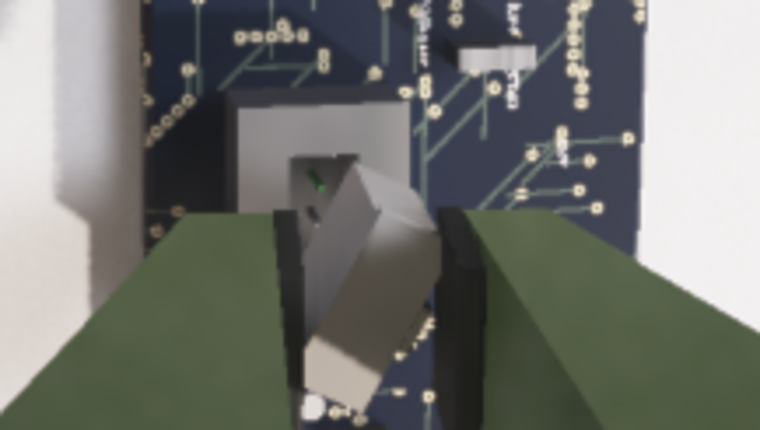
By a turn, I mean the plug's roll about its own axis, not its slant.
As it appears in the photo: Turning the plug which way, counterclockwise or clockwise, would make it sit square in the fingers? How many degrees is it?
27° counterclockwise
